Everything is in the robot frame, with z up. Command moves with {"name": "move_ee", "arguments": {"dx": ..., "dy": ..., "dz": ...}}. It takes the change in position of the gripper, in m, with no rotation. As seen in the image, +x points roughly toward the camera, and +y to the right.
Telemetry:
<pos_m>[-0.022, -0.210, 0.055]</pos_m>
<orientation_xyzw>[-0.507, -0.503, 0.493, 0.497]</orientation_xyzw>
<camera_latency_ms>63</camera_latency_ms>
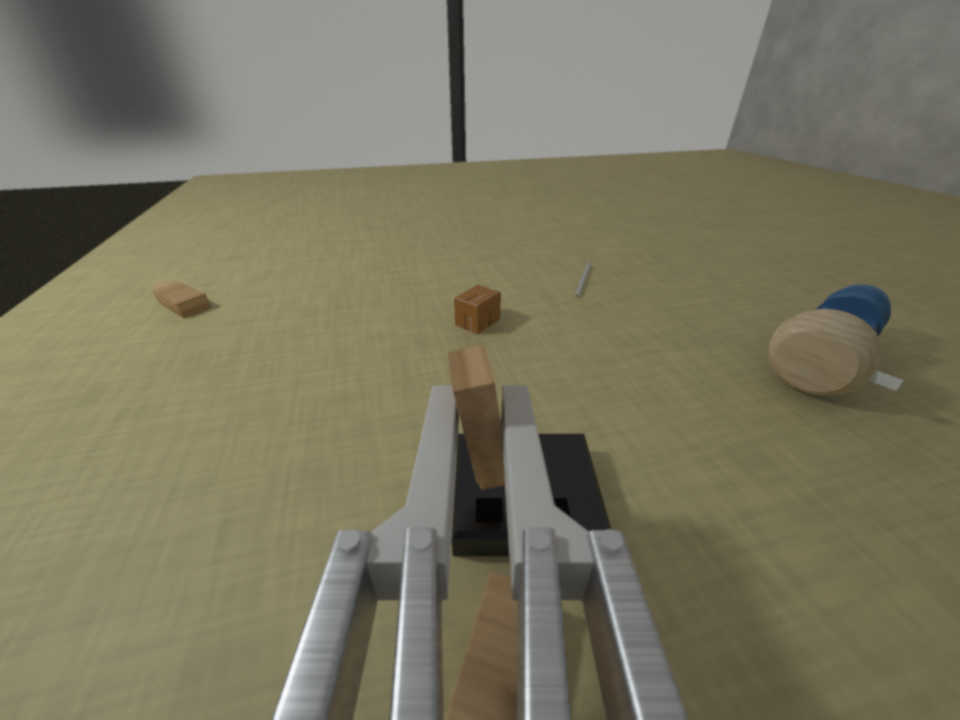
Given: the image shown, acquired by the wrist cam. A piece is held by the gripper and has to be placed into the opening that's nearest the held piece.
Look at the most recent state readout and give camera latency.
63 ms
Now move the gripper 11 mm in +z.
{"name": "move_ee", "arguments": {"dx": 0.000, "dy": 0.000, "dz": 0.011}}
